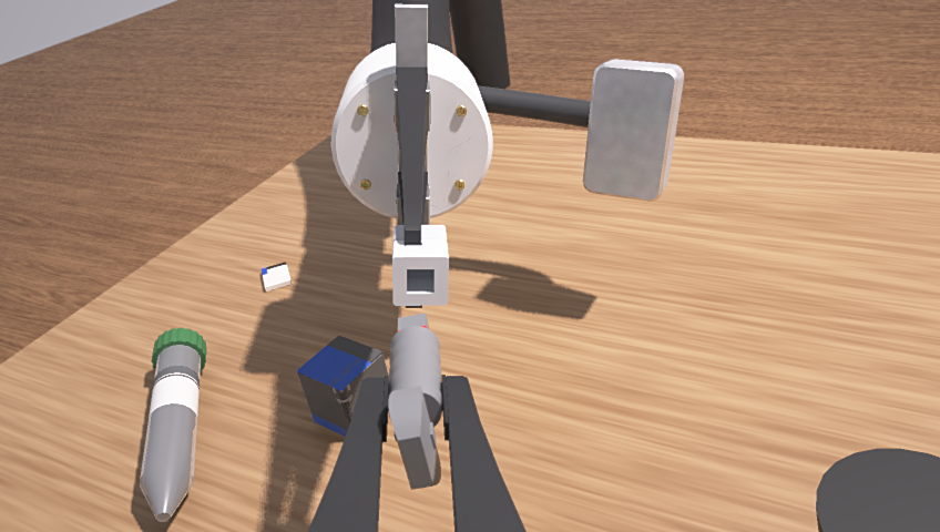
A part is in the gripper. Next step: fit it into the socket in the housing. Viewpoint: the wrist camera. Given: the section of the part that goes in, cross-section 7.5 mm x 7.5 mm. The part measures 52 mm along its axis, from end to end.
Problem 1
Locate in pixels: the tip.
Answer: (414, 326)
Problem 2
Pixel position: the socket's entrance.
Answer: (420, 281)
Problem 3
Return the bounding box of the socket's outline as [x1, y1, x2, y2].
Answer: [406, 269, 434, 293]
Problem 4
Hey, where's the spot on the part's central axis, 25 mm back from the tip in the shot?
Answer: (415, 382)
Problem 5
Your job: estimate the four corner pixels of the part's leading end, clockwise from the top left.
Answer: (398, 317), (425, 312), (431, 335), (404, 340)
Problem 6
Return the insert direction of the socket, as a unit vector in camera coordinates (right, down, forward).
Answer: [-0.07, -0.45, 0.89]
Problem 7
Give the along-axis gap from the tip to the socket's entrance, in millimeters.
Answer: 18.3
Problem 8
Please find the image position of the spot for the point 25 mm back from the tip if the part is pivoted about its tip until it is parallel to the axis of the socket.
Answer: (415, 382)
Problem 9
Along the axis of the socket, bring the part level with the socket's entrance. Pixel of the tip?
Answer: (414, 292)
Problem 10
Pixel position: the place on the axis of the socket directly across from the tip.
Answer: (421, 314)
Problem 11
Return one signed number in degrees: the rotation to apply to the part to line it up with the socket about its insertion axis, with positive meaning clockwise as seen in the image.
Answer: 12
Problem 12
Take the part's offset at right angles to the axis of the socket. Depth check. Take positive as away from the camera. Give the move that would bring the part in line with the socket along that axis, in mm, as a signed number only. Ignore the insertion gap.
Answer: -3.7
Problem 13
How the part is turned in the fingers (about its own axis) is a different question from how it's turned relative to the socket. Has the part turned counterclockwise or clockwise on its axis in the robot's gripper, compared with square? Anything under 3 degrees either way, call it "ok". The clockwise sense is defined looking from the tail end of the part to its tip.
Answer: Counterclockwise
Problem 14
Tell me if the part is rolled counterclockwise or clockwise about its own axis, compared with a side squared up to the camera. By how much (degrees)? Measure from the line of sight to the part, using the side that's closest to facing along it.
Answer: 12 degrees counterclockwise
